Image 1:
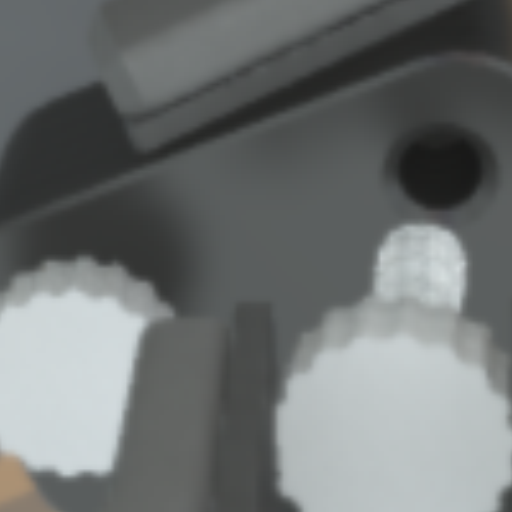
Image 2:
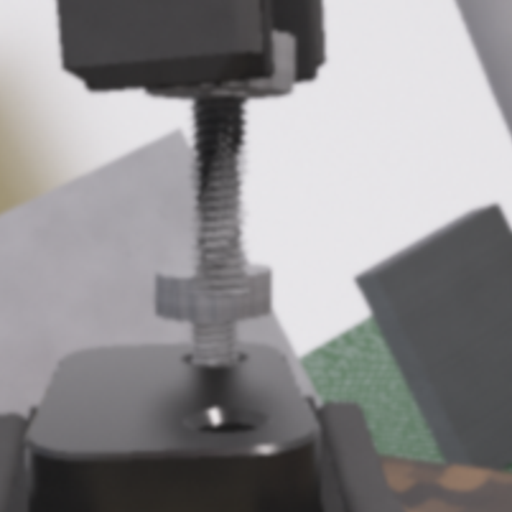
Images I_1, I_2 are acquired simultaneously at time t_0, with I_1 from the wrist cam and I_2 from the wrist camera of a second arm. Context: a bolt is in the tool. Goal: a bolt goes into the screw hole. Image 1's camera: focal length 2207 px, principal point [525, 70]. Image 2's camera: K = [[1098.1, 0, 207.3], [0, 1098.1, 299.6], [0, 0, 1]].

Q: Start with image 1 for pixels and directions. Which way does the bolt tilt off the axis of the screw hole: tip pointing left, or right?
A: right
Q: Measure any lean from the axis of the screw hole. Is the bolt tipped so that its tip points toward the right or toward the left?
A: Its tip points toward the right.
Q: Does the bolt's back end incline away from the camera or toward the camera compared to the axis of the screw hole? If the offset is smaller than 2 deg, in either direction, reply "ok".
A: ok
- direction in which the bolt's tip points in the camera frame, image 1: [0.02, -0.35, 0.94]
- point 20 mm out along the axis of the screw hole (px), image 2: [221, 216]
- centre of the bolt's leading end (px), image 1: [422, 261]
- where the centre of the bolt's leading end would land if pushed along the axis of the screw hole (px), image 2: [222, 415]
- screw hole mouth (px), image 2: [227, 420]
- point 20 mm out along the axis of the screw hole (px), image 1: [448, 299]
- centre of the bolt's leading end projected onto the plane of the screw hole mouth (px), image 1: [419, 190]
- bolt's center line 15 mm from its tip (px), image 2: [218, 139]
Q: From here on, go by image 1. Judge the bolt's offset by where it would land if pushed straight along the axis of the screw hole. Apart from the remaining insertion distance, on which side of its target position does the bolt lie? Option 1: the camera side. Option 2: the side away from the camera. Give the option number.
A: 2
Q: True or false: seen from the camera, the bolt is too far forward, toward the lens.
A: False
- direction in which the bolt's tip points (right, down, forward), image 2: [0.01, 1.00, 0.09]
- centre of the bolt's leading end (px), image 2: [219, 294]
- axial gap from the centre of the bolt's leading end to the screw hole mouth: 12.2 mm
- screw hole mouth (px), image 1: [440, 177]
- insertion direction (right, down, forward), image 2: [0.03, 0.99, 0.17]
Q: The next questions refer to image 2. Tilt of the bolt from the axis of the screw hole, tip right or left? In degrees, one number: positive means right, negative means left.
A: -1
